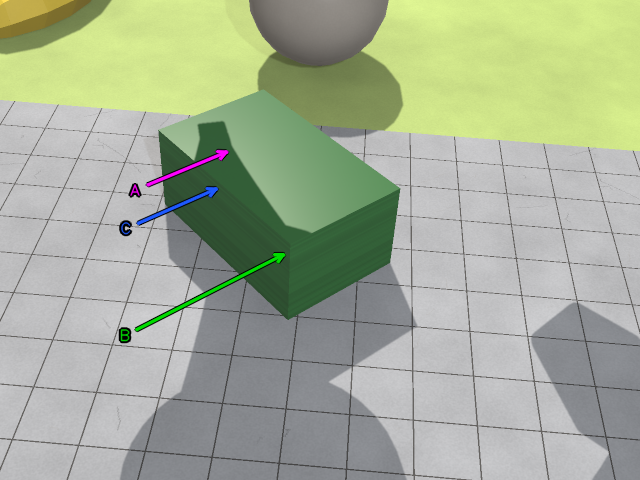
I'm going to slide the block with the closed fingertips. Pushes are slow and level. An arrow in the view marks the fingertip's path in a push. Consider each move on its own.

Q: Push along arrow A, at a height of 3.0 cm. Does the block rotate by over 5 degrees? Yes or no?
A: Yes

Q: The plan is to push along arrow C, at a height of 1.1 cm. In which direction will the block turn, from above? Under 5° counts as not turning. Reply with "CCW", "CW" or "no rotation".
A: CW
